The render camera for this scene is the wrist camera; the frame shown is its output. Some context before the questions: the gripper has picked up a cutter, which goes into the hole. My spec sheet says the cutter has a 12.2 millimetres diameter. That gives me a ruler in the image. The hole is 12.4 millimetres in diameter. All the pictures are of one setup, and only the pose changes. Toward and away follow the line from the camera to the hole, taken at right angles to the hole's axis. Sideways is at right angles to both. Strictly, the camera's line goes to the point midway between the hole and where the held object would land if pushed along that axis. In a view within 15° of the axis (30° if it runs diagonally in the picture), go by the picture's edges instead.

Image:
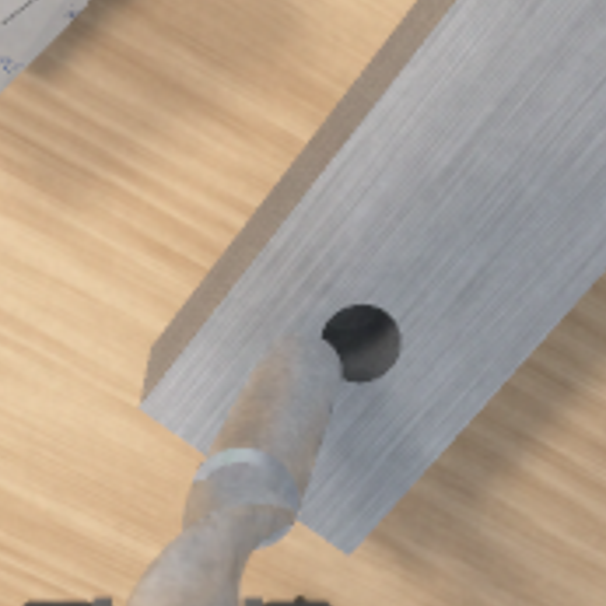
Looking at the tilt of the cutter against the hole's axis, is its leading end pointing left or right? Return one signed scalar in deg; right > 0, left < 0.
9
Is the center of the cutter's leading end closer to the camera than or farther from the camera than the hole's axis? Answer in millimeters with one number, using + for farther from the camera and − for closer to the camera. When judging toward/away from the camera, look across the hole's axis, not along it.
-3
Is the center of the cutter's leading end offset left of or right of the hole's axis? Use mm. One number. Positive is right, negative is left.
-9

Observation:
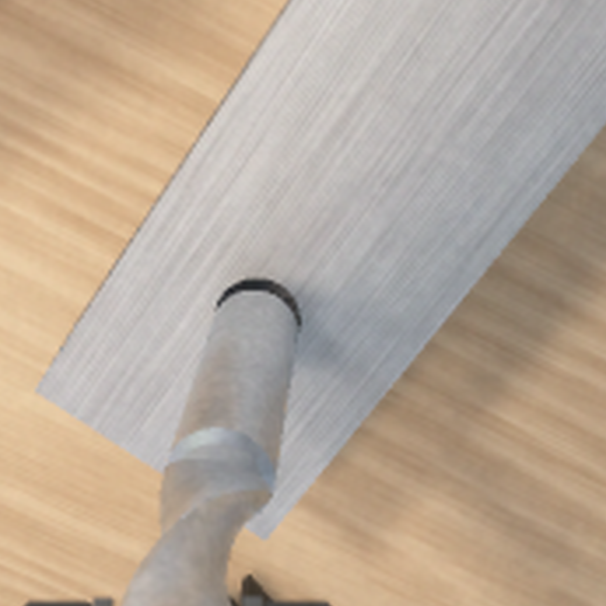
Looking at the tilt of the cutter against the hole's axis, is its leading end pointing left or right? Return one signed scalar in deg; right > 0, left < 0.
0
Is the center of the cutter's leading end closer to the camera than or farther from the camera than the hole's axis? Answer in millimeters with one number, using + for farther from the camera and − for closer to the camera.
0
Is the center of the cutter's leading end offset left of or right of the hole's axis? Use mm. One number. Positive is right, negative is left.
0

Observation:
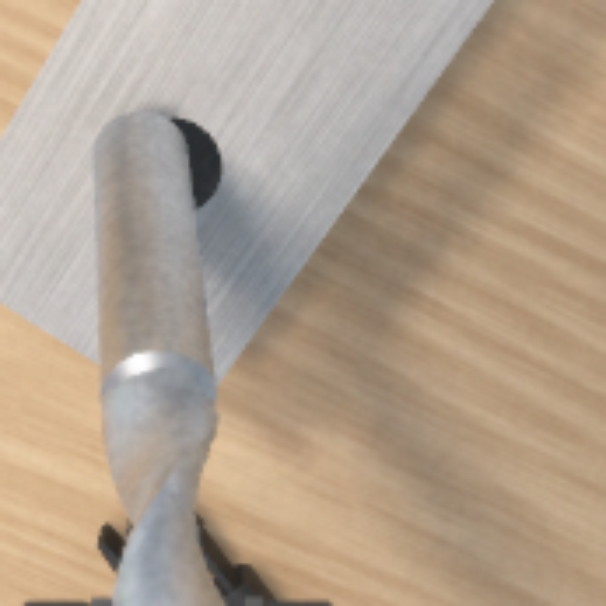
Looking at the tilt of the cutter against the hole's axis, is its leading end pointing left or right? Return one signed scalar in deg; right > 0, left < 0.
-5
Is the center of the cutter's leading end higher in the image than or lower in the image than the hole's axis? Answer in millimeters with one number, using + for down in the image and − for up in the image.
-3
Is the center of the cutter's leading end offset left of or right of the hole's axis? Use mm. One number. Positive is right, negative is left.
-4

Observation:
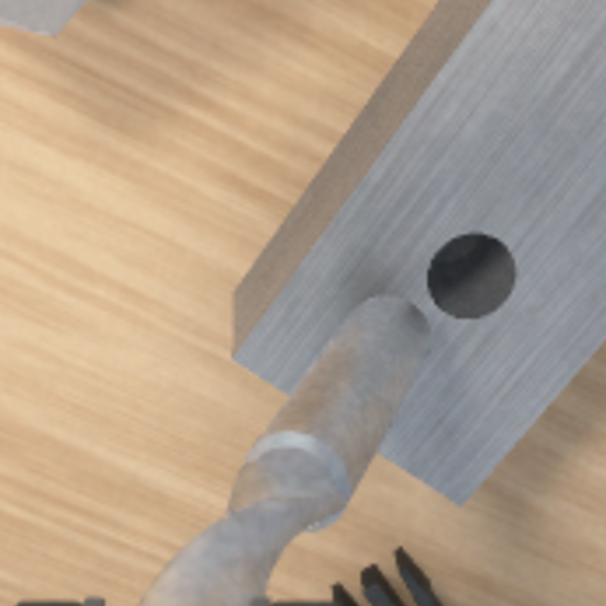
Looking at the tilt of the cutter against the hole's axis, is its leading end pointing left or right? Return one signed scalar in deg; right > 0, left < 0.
16
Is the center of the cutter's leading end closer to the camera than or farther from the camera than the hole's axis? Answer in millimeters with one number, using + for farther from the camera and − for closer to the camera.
2
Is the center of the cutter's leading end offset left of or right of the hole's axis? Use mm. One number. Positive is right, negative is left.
-13

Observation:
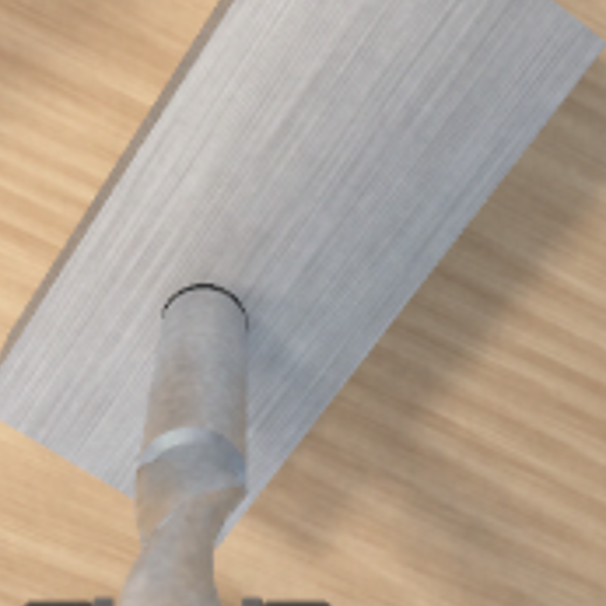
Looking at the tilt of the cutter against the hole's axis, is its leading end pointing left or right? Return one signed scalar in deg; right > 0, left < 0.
0
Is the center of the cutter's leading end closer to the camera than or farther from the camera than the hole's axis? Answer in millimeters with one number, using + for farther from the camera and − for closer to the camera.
0
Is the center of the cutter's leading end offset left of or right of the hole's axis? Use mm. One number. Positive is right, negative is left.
0

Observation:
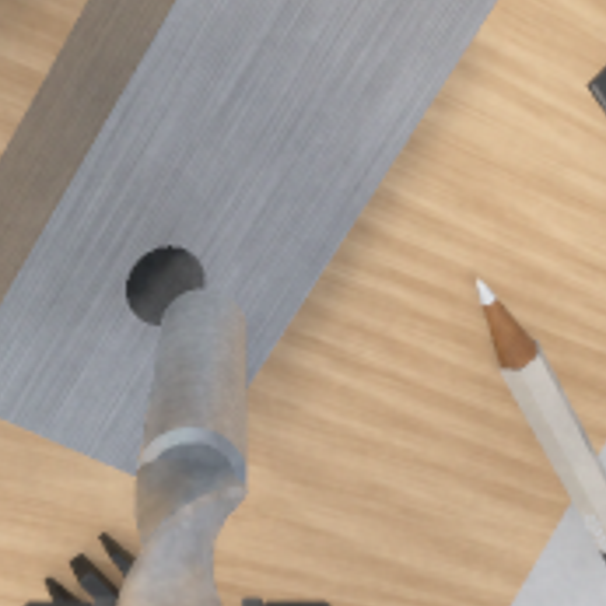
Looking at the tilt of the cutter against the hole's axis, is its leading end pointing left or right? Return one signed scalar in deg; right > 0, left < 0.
21
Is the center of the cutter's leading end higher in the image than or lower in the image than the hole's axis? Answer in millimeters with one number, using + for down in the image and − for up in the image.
2
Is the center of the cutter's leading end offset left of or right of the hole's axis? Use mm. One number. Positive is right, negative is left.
1

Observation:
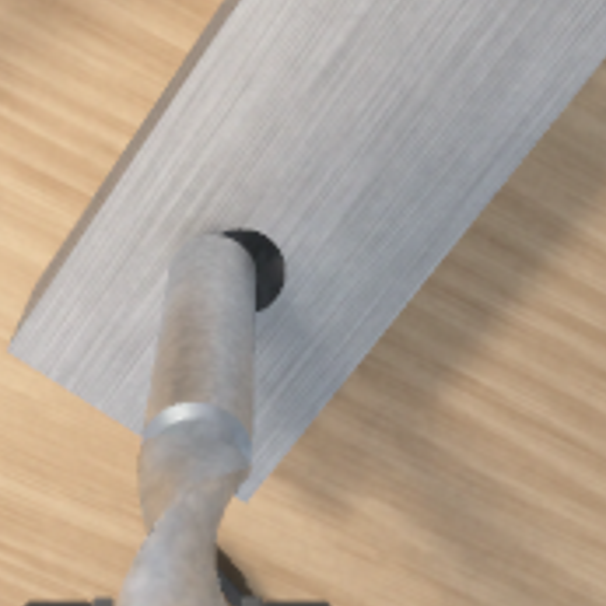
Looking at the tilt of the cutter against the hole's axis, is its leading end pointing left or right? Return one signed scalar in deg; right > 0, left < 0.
1
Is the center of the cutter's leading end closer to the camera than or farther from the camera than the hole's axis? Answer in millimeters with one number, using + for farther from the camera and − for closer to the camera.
0
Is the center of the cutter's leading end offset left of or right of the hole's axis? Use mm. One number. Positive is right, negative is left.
-4

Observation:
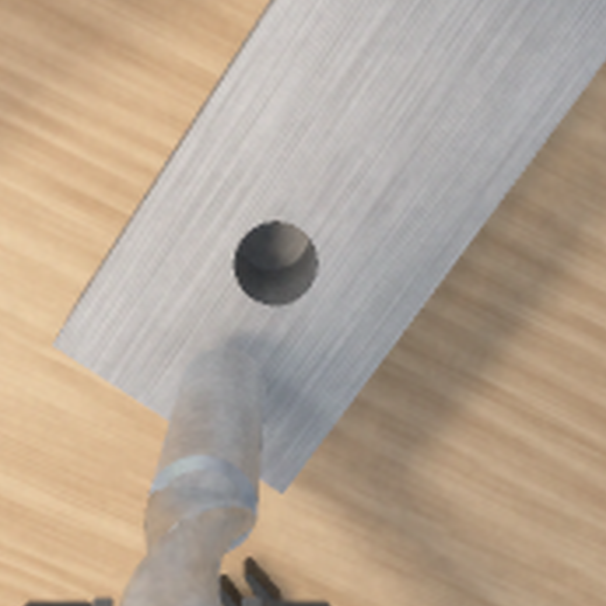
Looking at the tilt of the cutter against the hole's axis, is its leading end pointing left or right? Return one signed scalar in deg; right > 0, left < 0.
2
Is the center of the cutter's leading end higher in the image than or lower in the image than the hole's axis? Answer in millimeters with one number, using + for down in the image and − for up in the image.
16
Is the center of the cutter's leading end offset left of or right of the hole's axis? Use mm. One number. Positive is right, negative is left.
-8
